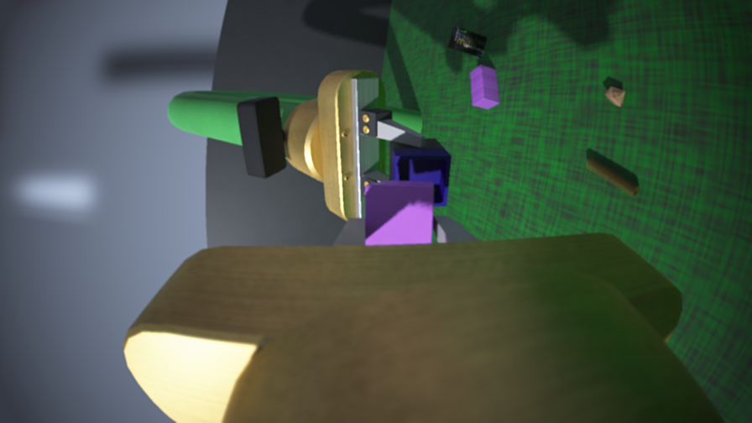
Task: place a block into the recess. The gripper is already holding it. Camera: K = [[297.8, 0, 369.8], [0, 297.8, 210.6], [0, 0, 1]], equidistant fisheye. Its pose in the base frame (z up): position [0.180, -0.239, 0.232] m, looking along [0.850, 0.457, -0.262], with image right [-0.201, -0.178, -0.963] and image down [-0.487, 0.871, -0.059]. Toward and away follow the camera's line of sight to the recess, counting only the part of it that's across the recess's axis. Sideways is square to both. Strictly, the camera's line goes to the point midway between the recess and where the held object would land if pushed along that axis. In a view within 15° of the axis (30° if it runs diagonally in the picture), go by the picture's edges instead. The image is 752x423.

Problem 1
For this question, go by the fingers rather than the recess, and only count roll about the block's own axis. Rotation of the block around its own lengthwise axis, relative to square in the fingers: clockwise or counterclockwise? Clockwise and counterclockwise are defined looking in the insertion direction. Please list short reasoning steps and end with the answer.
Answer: Across its leading end, its midline runs from [384, 204] to [432, 206]
Square in the fingers, that would run from [384, 205] to [432, 205]
So it's rolled about 2° clockwise
Final answer: clockwise
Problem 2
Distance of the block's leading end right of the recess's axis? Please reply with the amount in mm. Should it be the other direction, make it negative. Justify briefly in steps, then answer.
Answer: Leading end at [408, 205], recess at [422, 182]
Gap along the axis ≈ 18.1 mm
Pushed straight in, it lands at [404, 191]
Its miss has a component of 20.1 px left
Scale that way ≈ 1.71 px/mm
Offset = 20.1 / 1.71 = 11.8 mm
Final answer: -11.8
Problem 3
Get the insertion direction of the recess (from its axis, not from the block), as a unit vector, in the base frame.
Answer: [0.98, 0.00, -0.18]
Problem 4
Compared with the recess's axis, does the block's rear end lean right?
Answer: no
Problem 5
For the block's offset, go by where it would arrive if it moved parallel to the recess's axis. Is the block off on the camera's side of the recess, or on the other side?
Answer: the other side
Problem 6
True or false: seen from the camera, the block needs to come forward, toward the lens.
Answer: True
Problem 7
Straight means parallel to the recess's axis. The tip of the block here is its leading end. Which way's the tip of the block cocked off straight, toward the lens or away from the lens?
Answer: Away
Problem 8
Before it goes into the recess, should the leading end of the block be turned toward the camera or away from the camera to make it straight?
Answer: toward
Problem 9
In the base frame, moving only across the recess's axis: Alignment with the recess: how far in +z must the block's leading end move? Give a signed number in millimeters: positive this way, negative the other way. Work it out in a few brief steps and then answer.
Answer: Move right ≈ 11.8 mm, along [-0.15, -0.54, -0.82]
Move away from the camera ≈ -1.3 mm, along [-0.10, 0.84, -0.53]
z: 11.8 × -0.82 + -1.3 × -0.53 = -9.0 mm
Final answer: -9.0
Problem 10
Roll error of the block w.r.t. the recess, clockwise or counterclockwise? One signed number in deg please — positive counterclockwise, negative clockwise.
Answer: 0
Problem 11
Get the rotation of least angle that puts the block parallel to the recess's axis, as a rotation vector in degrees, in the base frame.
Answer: [-3, -17, -17]
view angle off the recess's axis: 25°
